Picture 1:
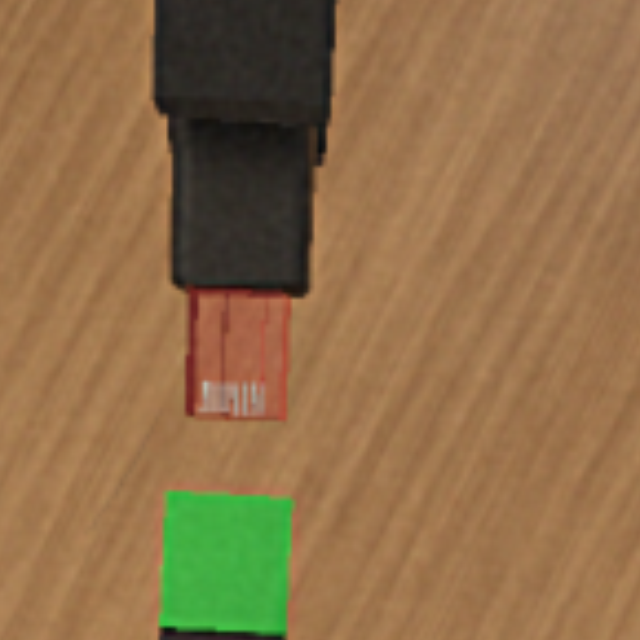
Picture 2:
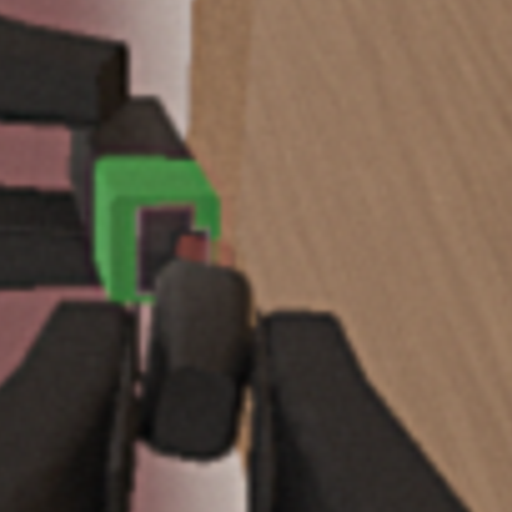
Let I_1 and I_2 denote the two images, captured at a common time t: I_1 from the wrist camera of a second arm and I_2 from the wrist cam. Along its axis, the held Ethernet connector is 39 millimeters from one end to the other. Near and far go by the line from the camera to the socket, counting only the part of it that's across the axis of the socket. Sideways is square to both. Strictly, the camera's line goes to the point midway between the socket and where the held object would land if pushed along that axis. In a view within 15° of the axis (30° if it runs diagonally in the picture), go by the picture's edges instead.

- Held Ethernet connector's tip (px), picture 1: (236, 418)
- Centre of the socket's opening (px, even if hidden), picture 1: (230, 505)
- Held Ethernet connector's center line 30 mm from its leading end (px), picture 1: (244, 158)
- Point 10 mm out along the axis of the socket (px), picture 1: (234, 423)
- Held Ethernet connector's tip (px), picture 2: (199, 281)
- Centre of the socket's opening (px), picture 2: (165, 250)
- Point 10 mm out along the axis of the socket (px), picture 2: (177, 278)
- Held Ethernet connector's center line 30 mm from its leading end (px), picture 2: (195, 378)
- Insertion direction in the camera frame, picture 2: [-0.26, -0.44, 0.86]
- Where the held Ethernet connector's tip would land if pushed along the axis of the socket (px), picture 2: (184, 250)
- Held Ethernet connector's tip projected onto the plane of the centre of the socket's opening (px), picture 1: (232, 508)
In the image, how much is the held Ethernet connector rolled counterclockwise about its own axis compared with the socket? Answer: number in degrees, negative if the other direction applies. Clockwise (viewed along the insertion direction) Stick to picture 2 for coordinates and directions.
-7.0
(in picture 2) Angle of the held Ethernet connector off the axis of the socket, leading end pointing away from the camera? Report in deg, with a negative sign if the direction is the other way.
5.4
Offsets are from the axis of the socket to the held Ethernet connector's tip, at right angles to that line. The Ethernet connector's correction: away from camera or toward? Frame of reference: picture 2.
Toward the camera.
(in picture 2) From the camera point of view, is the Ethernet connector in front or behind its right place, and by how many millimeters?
Behind, 1.2 mm
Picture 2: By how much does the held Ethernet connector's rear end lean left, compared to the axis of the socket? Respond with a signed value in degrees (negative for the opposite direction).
9.8
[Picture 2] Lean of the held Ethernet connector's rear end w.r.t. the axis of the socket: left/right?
Left
